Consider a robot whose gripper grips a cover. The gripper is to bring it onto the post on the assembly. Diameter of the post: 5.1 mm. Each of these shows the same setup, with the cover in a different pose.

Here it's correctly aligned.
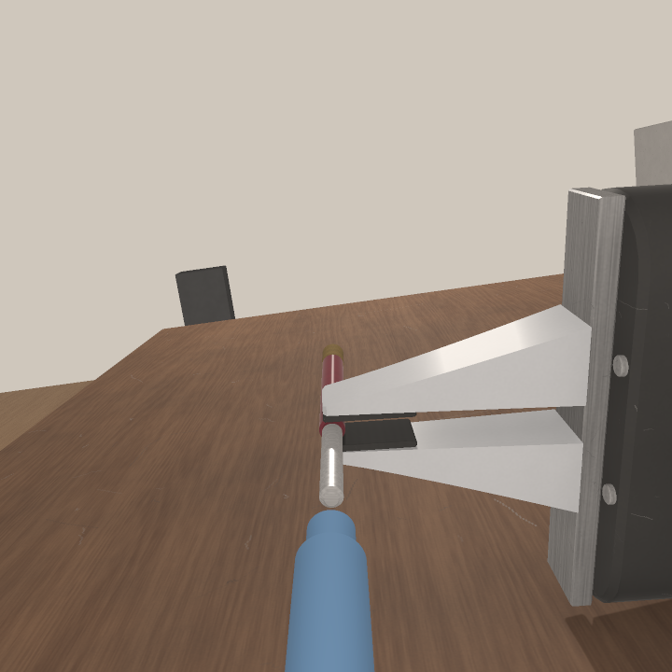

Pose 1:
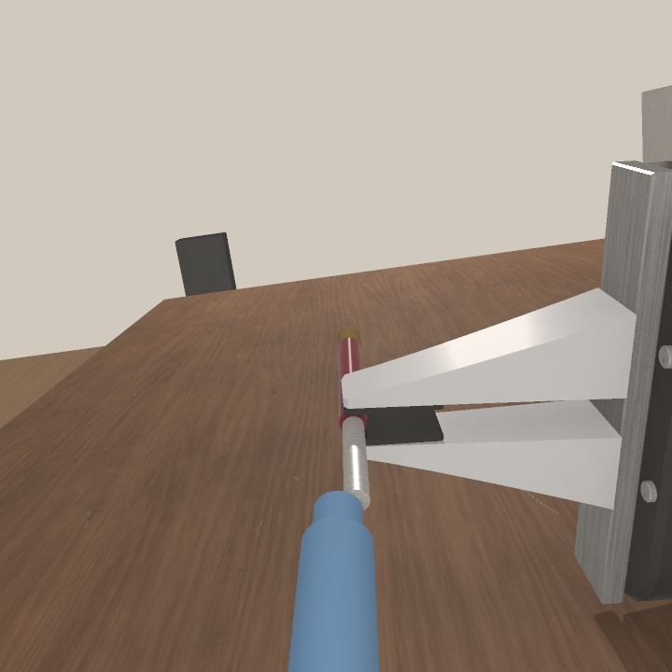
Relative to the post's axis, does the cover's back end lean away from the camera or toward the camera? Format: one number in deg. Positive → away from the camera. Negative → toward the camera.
2
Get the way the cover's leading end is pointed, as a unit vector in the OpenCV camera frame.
[0.02, -0.39, 0.92]

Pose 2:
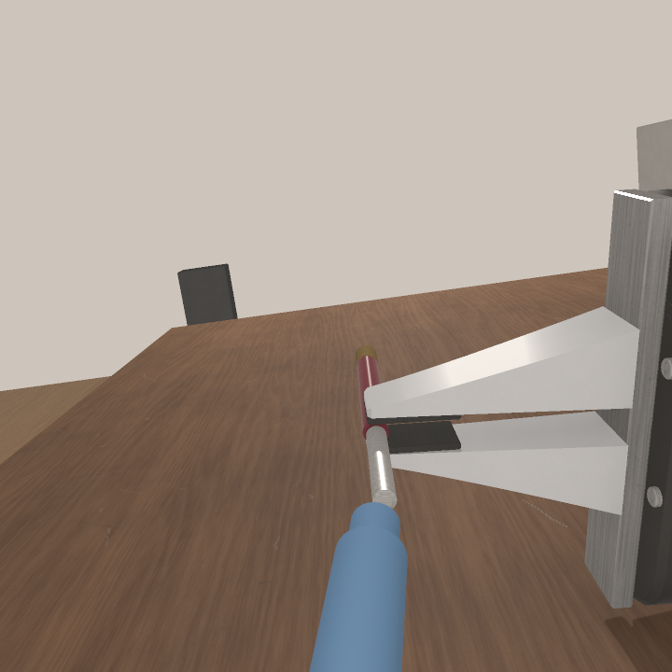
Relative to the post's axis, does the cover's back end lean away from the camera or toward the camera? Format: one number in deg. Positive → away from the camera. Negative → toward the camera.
1
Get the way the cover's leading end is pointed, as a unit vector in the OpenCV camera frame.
[0.14, -0.35, 0.93]

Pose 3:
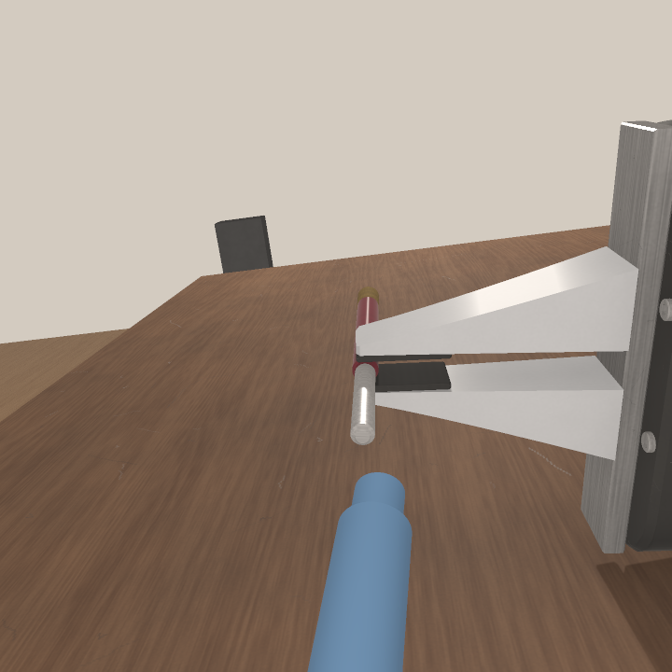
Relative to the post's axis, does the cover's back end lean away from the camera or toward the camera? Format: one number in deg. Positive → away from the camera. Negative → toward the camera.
6
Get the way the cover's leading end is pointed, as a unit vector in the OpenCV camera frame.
[0.15, -0.48, 0.87]

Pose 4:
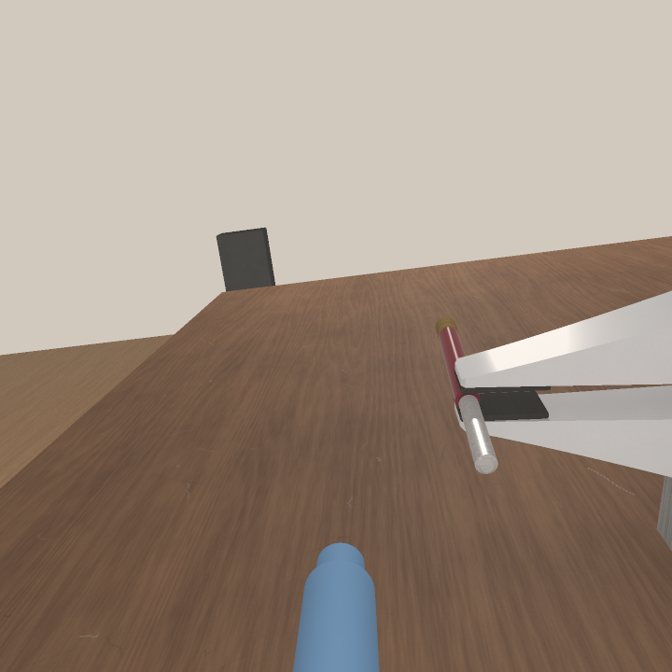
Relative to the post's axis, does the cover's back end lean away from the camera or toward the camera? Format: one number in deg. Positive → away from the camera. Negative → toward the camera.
-11
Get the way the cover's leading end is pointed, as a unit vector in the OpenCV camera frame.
[0.03, -0.17, 0.98]
